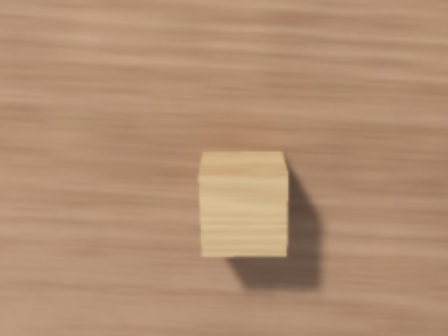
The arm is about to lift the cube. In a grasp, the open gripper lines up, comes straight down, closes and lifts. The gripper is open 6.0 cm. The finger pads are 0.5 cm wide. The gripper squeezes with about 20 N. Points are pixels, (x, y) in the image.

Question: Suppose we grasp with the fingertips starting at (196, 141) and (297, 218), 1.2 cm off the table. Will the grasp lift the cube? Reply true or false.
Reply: false
